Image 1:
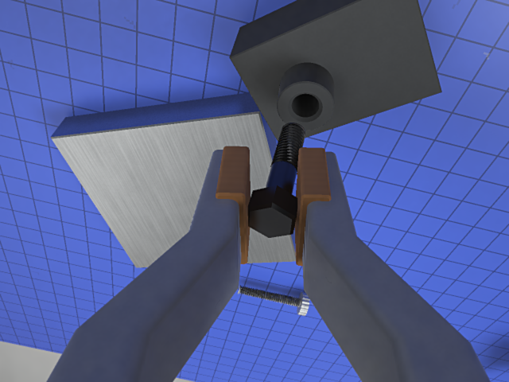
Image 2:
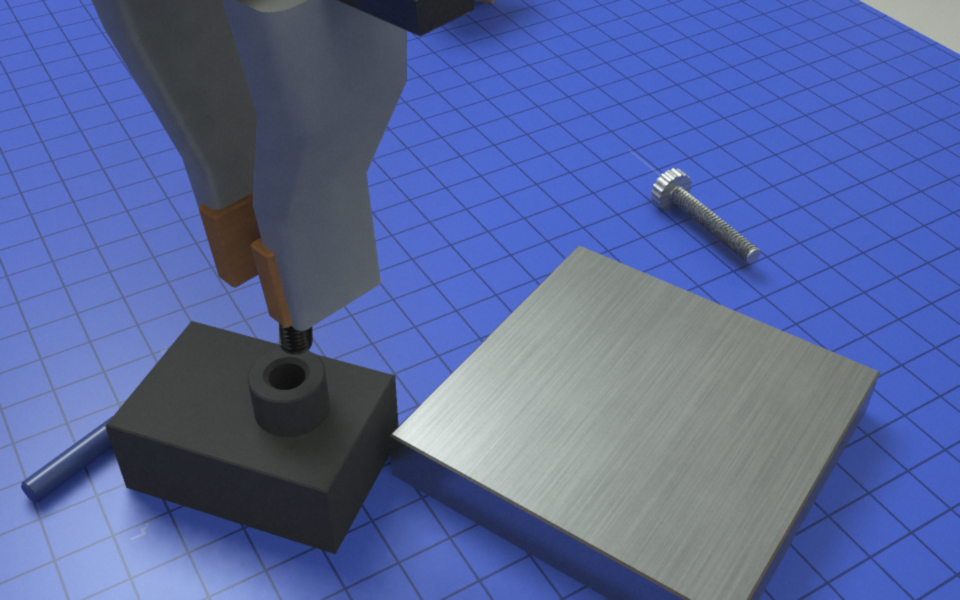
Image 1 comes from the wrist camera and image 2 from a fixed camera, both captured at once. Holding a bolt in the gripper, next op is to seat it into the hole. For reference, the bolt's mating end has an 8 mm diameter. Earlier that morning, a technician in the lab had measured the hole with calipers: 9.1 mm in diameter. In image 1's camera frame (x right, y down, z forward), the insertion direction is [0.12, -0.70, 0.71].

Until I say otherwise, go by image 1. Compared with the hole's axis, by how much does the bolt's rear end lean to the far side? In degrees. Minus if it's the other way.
+3
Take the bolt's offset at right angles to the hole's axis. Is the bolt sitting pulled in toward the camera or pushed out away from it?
Pushed out away from the camera, 2.1 mm.
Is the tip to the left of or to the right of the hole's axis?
Left
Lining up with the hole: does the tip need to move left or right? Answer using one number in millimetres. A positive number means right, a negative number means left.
+3.0
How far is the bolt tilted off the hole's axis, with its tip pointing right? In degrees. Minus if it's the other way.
+5
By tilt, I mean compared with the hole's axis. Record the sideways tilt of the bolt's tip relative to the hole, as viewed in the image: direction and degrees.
Right, 5°
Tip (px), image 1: (293, 132)
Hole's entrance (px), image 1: (305, 107)
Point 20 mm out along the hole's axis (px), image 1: (302, 144)
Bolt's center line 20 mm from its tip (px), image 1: (282, 175)
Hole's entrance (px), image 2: (286, 373)
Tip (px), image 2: (295, 343)
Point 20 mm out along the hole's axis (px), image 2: (276, 312)
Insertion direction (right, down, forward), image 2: [-0.01, 0.74, 0.67]
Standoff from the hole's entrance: 11.1 mm
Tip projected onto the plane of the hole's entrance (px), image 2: (300, 375)
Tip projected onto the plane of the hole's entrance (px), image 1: (295, 112)
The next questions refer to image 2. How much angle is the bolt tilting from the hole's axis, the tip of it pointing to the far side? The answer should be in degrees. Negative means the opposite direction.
+3
